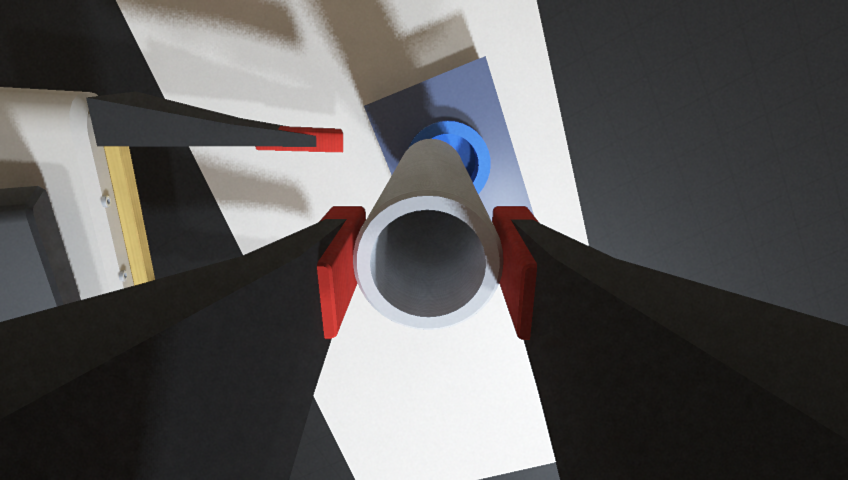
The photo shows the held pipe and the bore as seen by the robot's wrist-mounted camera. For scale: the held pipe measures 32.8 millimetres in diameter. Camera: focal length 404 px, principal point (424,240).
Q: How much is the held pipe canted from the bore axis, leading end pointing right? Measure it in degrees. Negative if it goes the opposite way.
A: 0.0
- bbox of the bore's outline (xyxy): [416, 133, 478, 196]
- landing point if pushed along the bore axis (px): (431,168)

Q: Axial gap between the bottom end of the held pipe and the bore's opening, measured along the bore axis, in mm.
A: Hard to tell from nearly end-on: about 3 to 26 mm. A side view would settle it.

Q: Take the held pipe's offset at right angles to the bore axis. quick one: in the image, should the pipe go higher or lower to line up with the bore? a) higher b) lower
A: a

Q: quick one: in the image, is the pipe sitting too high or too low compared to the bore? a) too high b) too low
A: b
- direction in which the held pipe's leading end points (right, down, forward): [0.02, -0.32, 0.95]
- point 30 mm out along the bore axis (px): (449,175)
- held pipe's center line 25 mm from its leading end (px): (430,180)
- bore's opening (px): (447,165)
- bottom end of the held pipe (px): (431,171)
